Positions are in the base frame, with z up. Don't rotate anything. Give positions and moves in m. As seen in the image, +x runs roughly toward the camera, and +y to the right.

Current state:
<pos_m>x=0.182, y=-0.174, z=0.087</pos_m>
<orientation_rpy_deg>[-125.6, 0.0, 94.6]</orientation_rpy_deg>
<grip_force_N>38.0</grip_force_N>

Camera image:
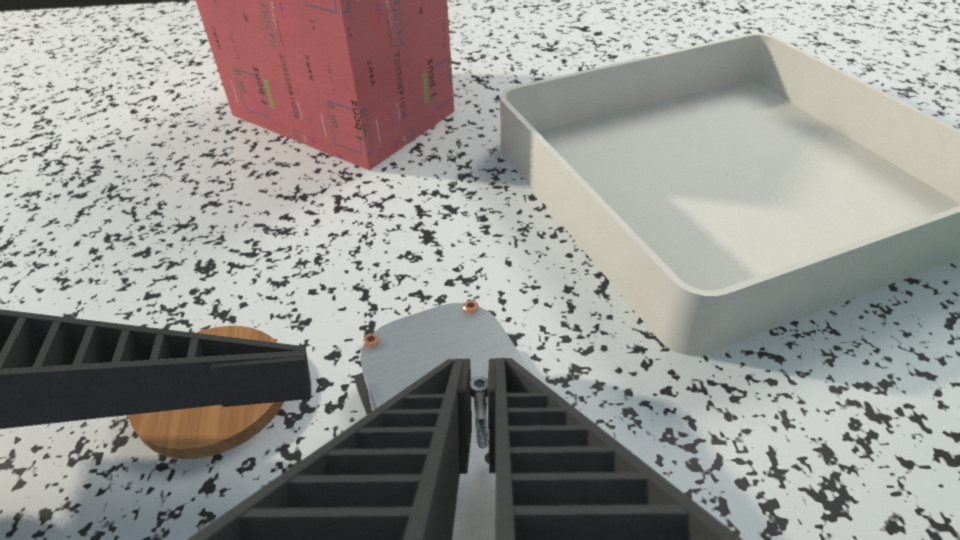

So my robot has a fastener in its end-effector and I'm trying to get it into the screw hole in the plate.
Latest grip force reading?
38.0 N

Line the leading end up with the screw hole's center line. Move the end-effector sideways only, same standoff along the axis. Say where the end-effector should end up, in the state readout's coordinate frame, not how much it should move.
x=0.182, y=-0.172, z=0.087
